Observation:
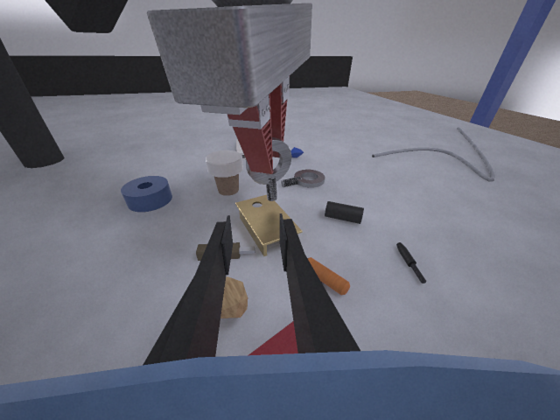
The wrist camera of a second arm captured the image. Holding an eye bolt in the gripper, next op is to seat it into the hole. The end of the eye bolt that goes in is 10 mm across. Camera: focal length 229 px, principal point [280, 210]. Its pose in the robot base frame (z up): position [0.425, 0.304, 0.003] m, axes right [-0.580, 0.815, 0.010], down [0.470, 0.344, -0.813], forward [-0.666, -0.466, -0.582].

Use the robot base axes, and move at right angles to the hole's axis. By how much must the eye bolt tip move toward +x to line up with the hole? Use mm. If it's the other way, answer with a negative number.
5.3
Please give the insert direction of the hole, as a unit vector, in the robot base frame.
[0.00, 0.00, -1.00]
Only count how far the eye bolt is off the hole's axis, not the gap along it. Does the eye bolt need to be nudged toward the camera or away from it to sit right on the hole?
Away from it
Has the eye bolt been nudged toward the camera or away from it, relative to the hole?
Toward it
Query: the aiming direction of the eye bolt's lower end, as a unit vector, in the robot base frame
[-0.11, -0.03, -0.99]
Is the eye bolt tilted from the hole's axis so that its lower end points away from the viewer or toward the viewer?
Away
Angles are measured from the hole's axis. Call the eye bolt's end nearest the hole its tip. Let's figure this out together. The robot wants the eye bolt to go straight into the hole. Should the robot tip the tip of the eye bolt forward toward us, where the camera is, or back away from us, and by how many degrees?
Forward toward us, 6 degrees.
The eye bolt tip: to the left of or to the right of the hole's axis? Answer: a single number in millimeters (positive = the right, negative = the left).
15.0
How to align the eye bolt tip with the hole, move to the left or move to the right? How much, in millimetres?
15.0 mm left
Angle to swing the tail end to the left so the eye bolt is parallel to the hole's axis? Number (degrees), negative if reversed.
-3
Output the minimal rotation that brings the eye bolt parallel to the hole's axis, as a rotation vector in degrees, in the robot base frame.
[1, -7, 0]
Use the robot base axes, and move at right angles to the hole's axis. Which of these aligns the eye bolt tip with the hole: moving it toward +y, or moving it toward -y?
-y
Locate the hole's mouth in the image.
[257, 204]
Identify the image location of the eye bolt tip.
[272, 198]
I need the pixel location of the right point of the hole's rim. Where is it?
[262, 204]
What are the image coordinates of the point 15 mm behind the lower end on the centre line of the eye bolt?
[271, 185]
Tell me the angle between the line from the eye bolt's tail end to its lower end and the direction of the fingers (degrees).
0
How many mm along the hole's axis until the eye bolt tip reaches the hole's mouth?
10.3 mm
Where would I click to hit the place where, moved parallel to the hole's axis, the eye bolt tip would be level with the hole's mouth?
[272, 207]
